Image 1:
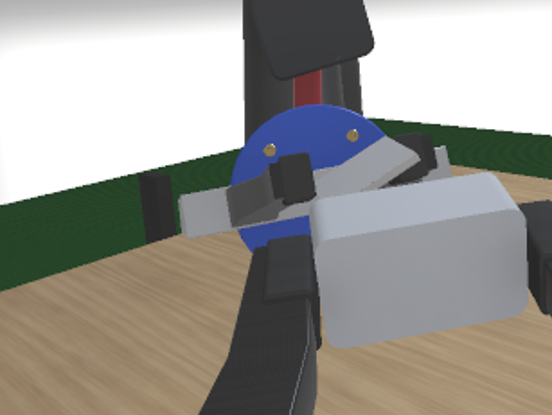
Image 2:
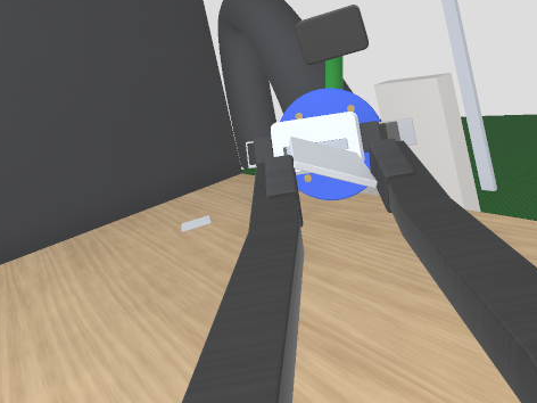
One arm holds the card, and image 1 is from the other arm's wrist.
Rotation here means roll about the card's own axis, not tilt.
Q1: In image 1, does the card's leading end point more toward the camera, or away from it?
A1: toward
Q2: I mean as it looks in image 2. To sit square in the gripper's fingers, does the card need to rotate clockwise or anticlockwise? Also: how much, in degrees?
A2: 23° anticlockwise
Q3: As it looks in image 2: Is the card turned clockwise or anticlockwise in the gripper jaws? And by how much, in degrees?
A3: 23° clockwise
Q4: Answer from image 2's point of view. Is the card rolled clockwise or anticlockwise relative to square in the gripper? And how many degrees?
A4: 23° clockwise
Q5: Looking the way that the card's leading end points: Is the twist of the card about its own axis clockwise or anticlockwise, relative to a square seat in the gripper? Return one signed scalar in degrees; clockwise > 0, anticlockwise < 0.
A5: 23
